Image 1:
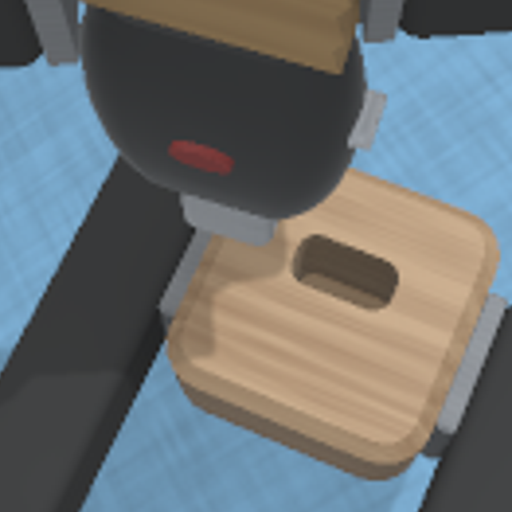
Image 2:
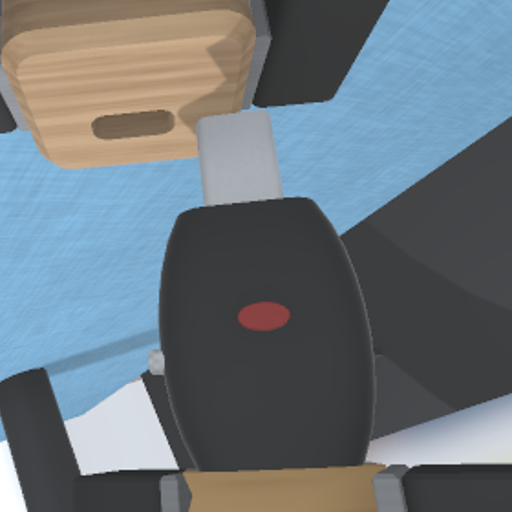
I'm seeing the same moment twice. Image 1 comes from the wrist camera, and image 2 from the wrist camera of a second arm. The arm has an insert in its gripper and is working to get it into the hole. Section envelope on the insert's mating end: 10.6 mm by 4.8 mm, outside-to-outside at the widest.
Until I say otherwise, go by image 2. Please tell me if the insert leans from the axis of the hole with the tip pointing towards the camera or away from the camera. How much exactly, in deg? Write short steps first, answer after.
If it were straight, the insert would be seen about 57° from end-on
It's seen about 58° from end-on
Its tail end leans 58 - 57 = 1° away from the camera, so its tip points towards the camera
=> towards, 1 degree
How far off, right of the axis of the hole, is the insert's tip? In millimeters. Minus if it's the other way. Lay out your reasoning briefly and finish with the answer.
Tip at (232, 122), hole at (133, 125)
Gap along the axis ≈ 0.6 mm
Pushed straight in, it lands at (231, 118)
Its miss has a component of 98.2 px right
Scale that way ≈ 6.9 px/mm
Offset = 98.2 / 6.9 = 14.2 mm
=> 14.2
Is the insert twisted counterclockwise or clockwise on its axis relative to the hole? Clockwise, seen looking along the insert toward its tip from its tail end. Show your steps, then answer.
Across its tip, its midline runs from (197, 126) to (267, 117)
Matched to the hole, that would run from (197, 124) to (267, 119)
So it's rolled about 5° counterclockwise
=> counterclockwise
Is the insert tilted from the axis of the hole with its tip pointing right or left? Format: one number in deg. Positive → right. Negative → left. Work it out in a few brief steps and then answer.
Tip at (232, 122)
50 mm back along its center line: (283, 502)
If it were straight, that would be at (297, 502)
The difference has a component of 13.0 px left
At about 9.16 px/mm, that's 13.0 / 9.16 = 1.4 mm
Its tail end leans asin(1.4 / 50) = 2° that way, so its tip points right
=> 2
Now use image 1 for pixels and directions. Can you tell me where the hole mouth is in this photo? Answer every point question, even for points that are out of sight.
(344, 272)
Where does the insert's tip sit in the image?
(231, 218)
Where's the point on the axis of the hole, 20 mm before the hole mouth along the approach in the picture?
(352, 208)
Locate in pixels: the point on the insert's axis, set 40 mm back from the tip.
(220, 39)
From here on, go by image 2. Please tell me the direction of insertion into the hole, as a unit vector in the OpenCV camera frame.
[-0.07, -0.92, 0.37]
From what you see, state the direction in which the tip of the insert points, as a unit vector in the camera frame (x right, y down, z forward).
[-0.05, -0.93, 0.35]
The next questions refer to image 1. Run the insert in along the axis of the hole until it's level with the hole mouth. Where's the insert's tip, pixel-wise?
(231, 220)
